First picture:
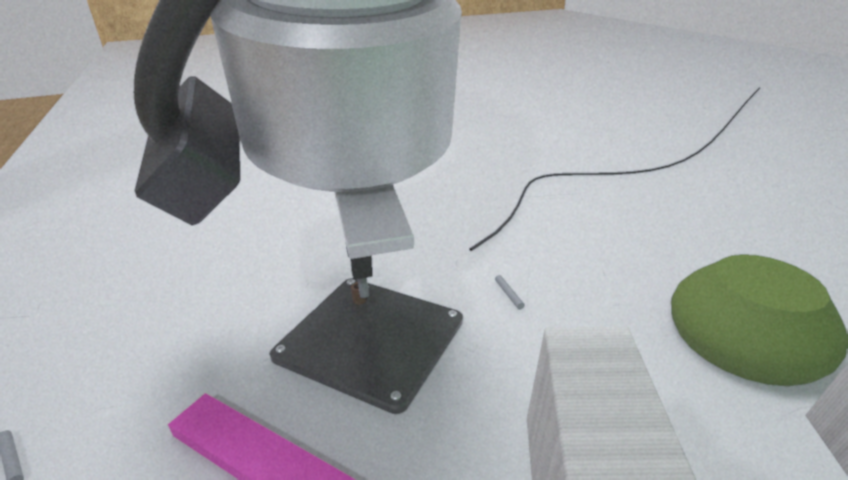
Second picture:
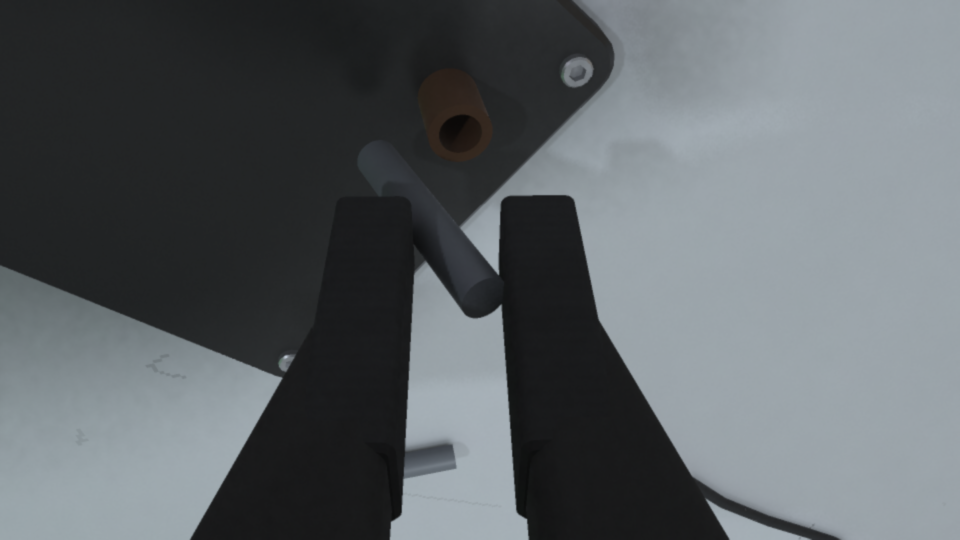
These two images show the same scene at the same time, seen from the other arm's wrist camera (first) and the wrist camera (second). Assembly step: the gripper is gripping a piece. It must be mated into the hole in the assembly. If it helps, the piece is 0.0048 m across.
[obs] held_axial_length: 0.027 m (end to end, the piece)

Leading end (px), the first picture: (364, 295)
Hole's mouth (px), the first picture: (358, 286)
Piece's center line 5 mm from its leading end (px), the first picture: (363, 286)
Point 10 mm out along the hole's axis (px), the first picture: (356, 270)
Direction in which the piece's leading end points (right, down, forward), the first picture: [0.09, 0.96, 0.27]
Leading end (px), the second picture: (376, 158)
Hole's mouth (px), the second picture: (460, 134)
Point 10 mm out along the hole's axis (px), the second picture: (476, 181)
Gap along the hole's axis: 0.8 mm
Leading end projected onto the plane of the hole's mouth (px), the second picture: (376, 154)
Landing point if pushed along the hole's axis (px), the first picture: (364, 296)
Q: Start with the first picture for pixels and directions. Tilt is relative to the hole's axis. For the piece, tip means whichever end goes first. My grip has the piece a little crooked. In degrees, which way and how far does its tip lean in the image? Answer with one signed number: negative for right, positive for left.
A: -2°
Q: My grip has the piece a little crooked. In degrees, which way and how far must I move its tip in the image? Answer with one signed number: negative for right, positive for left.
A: 2°
